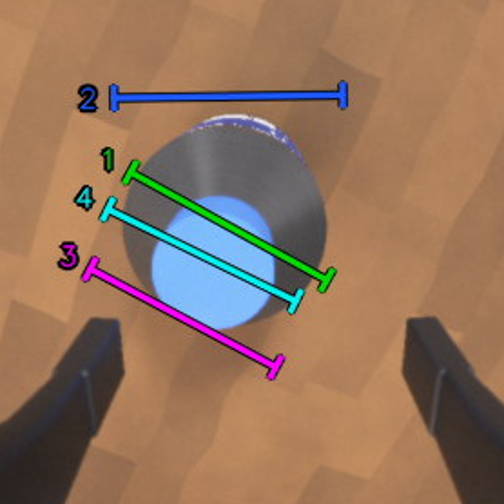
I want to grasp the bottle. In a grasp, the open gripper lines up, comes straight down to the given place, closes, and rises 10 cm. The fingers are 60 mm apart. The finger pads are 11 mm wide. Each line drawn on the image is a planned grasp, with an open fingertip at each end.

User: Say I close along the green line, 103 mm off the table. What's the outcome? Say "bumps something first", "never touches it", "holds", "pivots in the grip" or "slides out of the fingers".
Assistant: holds
